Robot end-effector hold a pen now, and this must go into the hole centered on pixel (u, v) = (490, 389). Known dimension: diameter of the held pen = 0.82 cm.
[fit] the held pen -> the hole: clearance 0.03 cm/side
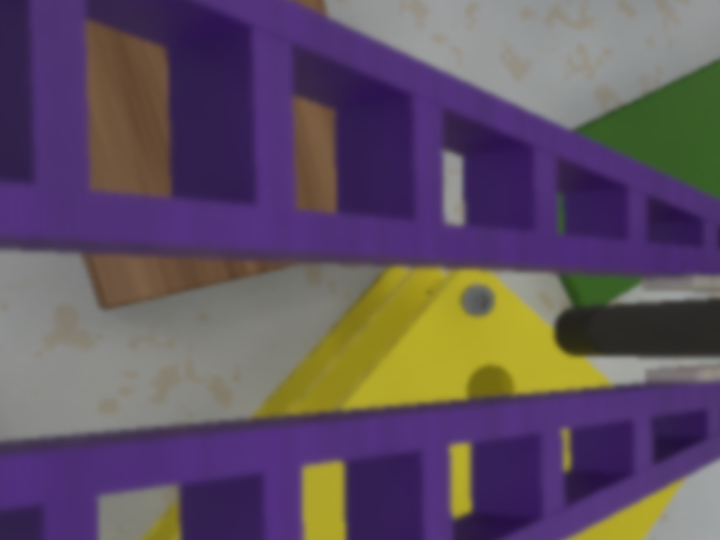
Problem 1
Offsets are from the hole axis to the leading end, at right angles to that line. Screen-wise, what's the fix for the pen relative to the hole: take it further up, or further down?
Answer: Take it further down on the screen.
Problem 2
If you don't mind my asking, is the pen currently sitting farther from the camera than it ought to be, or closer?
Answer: farther
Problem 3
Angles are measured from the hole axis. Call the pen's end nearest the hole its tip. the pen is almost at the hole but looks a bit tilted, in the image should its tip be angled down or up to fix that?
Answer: its tip should be angled up.
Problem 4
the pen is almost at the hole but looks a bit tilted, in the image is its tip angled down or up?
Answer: its tip is angled down.
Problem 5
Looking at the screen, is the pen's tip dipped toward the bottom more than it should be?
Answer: Yes
